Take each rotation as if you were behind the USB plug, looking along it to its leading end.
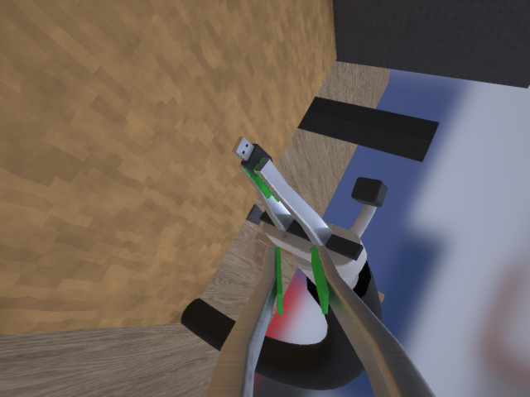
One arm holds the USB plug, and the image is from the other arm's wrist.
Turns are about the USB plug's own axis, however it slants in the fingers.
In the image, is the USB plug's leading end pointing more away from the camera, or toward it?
toward

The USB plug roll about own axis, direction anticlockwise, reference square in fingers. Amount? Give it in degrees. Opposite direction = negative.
-4
